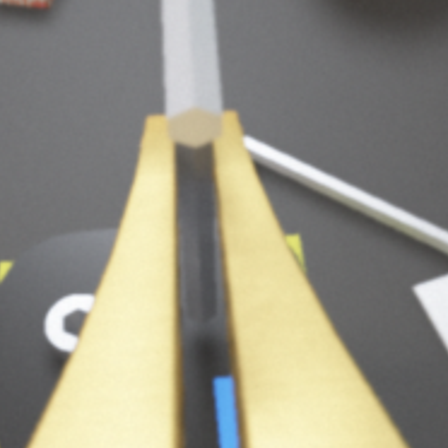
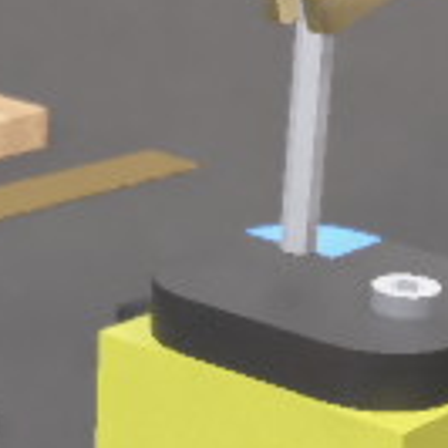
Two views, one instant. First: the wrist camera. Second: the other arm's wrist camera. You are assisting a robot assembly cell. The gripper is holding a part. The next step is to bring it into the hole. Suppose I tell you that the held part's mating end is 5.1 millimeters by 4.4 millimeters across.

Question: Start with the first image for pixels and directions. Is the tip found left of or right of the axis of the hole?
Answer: right
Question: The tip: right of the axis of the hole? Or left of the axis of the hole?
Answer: right
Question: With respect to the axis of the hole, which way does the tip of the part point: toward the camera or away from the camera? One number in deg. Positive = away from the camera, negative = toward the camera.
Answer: 2
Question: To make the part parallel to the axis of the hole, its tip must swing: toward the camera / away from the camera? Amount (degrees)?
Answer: toward, 2°
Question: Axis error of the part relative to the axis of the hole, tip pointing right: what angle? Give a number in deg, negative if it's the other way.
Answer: 0
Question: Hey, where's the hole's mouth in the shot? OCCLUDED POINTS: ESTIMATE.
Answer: [77, 322]
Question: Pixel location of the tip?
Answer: [201, 309]
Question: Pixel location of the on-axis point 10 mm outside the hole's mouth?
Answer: [69, 284]
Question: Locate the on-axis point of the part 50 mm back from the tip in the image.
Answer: [190, 83]
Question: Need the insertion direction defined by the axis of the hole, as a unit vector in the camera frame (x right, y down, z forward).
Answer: [0.02, 0.72, 0.69]
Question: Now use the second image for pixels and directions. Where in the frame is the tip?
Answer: [297, 251]
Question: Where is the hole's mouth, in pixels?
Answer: [406, 285]
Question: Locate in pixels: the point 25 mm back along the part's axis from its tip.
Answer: [312, 73]
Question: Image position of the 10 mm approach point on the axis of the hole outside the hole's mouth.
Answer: [412, 214]
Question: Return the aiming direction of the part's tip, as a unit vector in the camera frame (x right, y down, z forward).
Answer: [-0.10, 0.94, 0.31]
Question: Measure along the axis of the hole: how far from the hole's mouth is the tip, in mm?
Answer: 0.2 mm
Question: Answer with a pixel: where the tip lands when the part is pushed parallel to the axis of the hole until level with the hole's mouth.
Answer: [297, 253]
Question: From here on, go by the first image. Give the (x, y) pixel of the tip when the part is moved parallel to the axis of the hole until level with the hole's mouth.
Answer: [201, 310]
